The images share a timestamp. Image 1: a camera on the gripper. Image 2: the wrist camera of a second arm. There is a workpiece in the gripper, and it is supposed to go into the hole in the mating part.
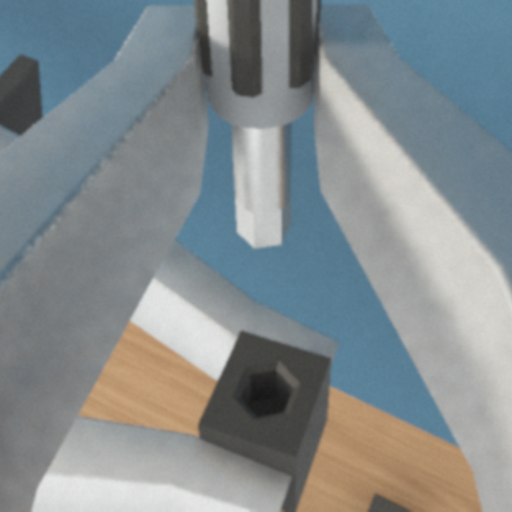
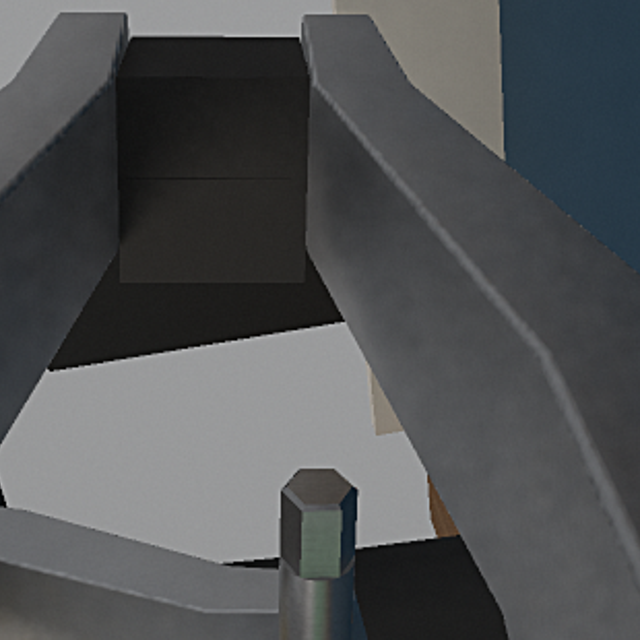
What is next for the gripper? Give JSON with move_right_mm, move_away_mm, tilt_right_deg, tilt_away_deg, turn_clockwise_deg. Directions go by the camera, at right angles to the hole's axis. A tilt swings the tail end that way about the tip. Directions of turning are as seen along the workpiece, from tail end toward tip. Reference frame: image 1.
{"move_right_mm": -0.3, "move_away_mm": -14.2, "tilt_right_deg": 0, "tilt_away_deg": 0, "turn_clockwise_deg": 0}
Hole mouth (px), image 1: [266, 390]
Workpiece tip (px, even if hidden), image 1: [264, 229]
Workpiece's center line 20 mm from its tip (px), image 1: [262, 151]
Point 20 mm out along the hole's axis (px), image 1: [265, 330]
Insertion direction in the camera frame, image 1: [-0.03, 0.76, 0.65]
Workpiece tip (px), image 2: [319, 486]
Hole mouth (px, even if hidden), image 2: [213, 248]
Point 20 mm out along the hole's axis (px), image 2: [213, 395]
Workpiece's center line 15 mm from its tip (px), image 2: [316, 588]
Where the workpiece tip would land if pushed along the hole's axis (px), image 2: [326, 266]
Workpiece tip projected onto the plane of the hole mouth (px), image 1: [266, 324]
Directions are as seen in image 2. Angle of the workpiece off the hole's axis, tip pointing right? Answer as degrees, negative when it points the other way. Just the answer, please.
0
